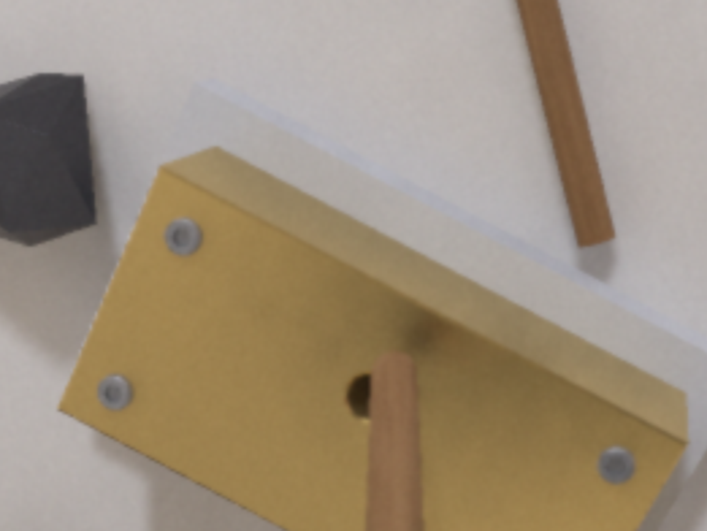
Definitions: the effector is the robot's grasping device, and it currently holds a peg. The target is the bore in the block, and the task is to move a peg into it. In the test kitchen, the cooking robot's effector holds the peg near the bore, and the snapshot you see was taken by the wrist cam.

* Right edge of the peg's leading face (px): (417, 372)
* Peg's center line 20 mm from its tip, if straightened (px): (356, 425)
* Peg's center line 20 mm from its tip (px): (394, 452)
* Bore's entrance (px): (370, 397)
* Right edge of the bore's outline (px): (393, 398)
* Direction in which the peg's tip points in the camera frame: [0.00, -0.42, 0.91]
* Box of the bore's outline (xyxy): [346, 374, 393, 420]

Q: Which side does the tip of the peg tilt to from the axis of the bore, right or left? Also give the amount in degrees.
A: 10° left

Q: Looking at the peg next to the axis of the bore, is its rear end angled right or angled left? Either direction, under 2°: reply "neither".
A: Right
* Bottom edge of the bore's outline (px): (370, 420)
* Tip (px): (394, 373)

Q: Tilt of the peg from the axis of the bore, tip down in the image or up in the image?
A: Up

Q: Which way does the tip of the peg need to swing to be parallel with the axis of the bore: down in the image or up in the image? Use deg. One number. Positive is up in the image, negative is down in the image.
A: -7
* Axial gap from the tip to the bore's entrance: 7.7 mm
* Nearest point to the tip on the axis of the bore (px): (356, 416)
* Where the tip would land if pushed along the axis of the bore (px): (406, 355)

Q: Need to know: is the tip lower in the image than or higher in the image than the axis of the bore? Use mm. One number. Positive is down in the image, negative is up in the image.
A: -4.7

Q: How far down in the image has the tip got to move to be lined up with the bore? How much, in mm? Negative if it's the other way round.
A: 4.7
